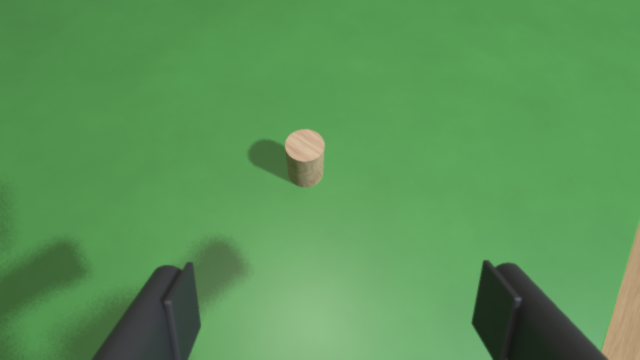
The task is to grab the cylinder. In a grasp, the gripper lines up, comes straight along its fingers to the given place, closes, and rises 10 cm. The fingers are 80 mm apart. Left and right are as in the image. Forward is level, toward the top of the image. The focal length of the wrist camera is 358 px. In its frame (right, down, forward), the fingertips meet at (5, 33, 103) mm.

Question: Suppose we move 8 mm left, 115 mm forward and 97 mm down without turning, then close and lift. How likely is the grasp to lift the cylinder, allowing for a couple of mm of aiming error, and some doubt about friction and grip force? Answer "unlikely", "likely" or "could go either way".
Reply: likely

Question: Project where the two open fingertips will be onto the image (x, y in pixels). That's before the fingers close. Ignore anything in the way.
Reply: (253, 153) and (370, 153)

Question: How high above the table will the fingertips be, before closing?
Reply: 16 mm
